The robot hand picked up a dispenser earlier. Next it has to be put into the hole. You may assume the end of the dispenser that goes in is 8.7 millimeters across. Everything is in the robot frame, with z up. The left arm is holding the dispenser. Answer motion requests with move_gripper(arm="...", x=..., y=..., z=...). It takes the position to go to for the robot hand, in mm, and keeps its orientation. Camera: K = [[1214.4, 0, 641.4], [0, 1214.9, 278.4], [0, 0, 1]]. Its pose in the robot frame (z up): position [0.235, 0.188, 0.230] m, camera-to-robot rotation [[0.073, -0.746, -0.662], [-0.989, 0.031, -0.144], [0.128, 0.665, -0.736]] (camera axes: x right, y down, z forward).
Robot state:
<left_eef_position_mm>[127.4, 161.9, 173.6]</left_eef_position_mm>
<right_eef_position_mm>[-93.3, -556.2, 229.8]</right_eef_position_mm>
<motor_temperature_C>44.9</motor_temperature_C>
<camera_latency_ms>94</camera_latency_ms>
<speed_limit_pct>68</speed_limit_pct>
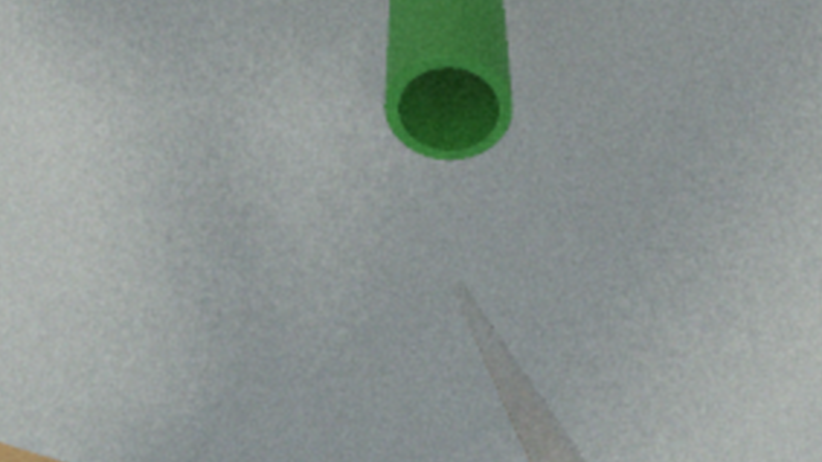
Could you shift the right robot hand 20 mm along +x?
move_gripper(arm="right", x=-73.3, y=-556.2, z=229.8)
